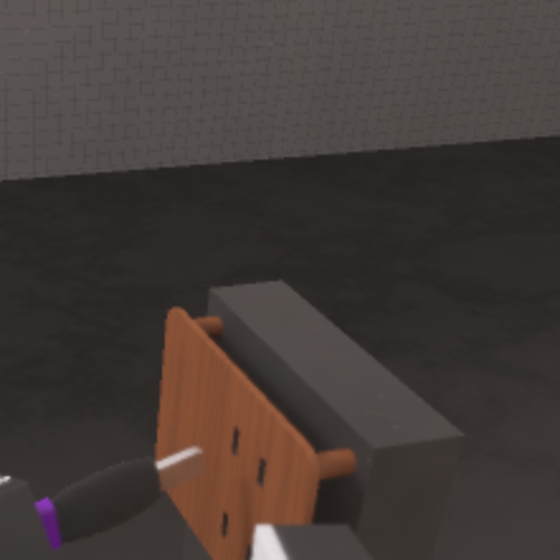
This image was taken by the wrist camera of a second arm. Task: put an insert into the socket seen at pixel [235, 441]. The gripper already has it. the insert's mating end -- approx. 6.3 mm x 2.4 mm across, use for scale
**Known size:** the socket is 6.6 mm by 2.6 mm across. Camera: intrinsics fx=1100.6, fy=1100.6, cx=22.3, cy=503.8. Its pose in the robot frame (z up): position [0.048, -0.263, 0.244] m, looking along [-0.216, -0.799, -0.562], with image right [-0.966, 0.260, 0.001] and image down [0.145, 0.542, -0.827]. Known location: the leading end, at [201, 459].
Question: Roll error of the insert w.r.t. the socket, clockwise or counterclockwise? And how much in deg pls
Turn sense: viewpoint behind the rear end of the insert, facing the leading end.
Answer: Hard to tell from this view: somewhere between 22.0° clockwise and 17.0° counterclockwise. A closer look or another angle would help.

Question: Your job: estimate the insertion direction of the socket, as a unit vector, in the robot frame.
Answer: [-1.00, 0.00, 0.00]

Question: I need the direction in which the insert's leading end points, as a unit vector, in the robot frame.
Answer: [-0.97, -0.16, 0.18]

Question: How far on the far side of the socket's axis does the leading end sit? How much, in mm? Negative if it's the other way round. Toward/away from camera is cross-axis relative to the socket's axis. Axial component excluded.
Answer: -4

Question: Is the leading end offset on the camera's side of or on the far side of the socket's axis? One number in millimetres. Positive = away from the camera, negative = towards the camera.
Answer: -4

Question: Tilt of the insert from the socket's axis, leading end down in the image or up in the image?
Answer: Up

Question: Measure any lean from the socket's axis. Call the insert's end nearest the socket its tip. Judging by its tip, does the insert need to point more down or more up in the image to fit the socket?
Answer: down

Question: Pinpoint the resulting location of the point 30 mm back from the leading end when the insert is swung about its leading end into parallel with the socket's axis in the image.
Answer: [63, 479]

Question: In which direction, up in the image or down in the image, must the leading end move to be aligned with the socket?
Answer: Up

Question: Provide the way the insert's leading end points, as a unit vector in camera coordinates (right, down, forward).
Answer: [0.89, -0.38, 0.24]

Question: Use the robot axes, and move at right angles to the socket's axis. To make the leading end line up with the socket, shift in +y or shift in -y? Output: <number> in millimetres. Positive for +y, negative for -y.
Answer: -5

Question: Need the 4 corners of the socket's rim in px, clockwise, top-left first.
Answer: [234, 425], [239, 431], [236, 457], [231, 451]

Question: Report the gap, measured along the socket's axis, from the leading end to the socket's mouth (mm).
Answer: 10 mm

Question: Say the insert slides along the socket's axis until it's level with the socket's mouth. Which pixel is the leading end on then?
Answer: [245, 452]

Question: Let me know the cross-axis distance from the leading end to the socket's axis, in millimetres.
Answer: 5 mm
